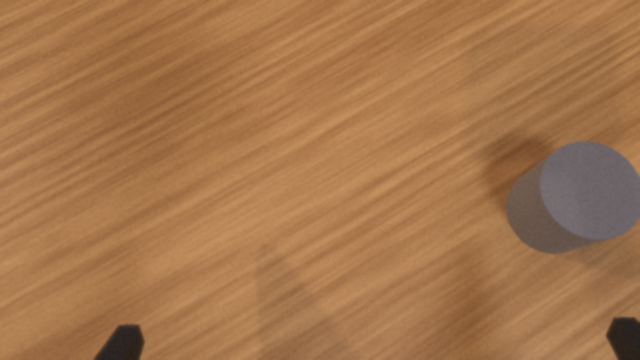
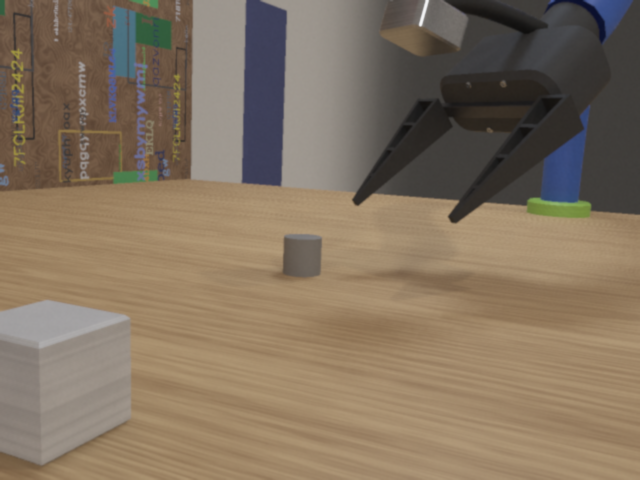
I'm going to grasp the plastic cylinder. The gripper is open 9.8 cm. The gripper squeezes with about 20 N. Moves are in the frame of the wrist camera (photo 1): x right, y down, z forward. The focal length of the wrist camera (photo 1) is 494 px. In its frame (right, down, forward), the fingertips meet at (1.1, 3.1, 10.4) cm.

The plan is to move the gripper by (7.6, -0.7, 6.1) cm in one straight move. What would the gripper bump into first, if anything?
The table

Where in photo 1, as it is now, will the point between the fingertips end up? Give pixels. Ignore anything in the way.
(583, 253)

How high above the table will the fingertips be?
-0.4 cm
